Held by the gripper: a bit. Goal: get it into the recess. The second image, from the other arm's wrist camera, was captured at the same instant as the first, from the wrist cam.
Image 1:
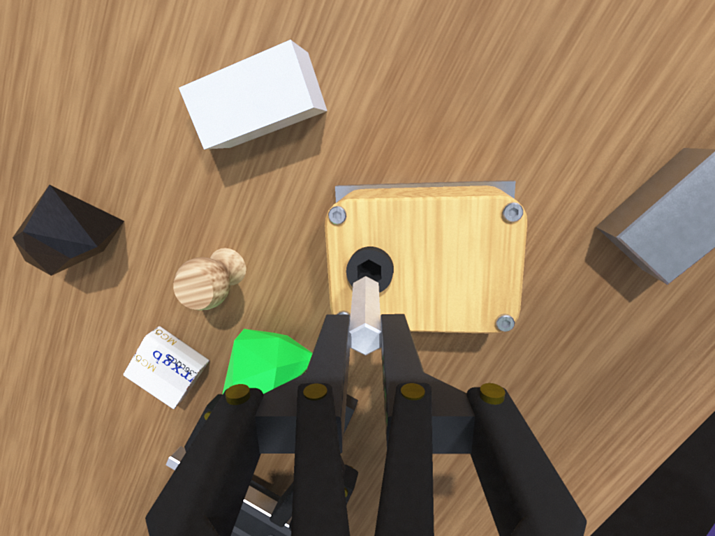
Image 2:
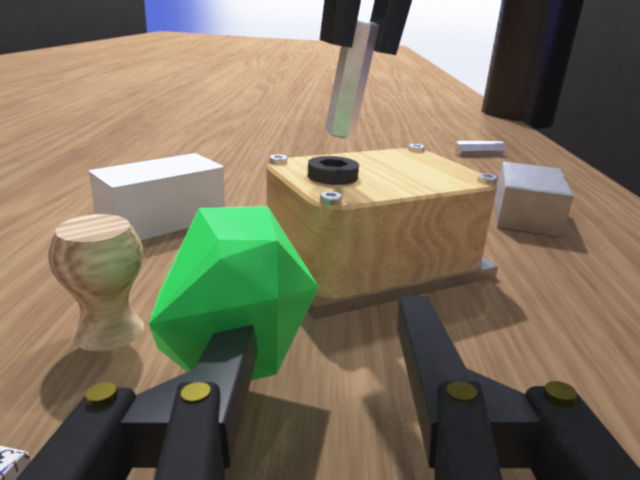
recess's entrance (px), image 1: (369, 272)
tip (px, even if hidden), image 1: (365, 288)
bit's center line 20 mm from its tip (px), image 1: (365, 315)
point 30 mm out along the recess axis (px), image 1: (357, 303)
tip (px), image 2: (339, 134)
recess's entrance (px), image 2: (333, 162)
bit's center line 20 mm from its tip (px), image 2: (352, 70)
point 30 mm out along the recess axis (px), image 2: (339, 68)
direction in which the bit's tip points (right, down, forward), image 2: [-0.19, 0.89, 0.42]
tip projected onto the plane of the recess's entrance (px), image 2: (337, 165)
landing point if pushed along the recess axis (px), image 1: (369, 279)
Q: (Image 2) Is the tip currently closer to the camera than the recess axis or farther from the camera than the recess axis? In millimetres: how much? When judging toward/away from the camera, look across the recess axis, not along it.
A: 2 mm closer
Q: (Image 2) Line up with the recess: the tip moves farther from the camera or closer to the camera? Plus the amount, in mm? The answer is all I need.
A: 2 mm farther
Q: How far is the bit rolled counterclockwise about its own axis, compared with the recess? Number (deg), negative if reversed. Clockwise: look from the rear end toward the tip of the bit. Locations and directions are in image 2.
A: -2
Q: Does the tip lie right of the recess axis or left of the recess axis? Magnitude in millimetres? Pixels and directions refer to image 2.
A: 1 mm right
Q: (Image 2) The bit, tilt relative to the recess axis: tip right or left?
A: left
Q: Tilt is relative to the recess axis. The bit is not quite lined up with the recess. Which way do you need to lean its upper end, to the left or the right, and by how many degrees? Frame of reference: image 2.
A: To the left, 8°
